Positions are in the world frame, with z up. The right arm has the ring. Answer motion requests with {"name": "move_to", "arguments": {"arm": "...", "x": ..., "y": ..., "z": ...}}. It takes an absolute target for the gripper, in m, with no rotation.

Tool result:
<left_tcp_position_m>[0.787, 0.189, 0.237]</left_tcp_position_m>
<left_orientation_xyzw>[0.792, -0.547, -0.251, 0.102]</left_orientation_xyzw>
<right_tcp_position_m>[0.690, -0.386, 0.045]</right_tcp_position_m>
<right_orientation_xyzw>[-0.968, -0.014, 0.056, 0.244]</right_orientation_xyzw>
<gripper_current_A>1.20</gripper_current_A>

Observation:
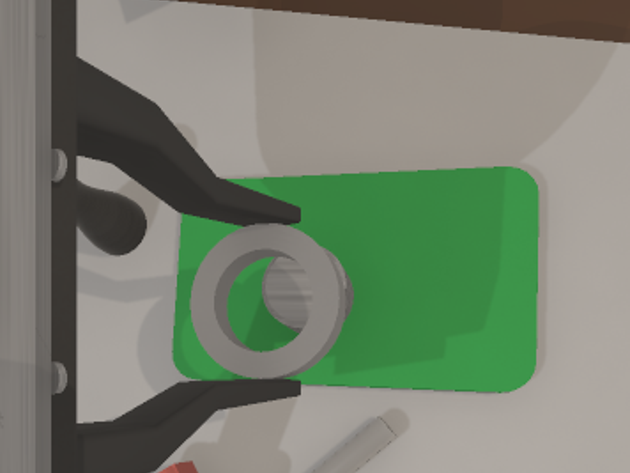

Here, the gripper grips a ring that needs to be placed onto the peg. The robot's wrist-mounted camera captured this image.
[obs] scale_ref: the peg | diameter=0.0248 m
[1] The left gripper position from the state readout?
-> [0.787, 0.189, 0.237]
